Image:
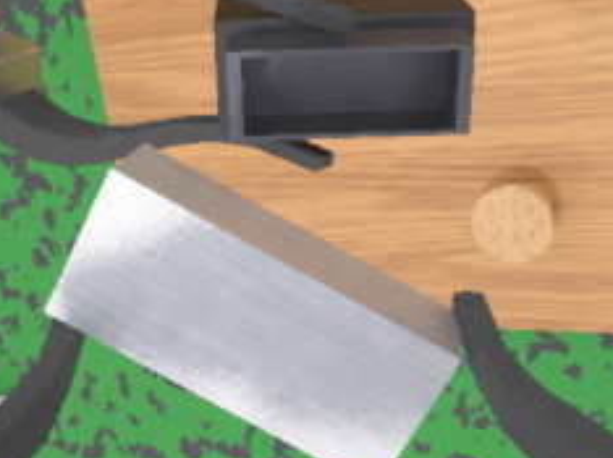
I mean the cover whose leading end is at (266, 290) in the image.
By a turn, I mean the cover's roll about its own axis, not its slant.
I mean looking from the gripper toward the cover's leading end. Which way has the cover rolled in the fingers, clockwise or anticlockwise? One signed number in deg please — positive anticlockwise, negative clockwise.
-29.0
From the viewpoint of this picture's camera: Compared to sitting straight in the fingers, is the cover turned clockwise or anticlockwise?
clockwise
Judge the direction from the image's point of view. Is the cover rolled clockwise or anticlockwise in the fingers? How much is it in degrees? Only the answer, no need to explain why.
clockwise, 29.0 degrees
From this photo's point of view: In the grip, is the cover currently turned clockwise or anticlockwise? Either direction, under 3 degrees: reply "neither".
clockwise
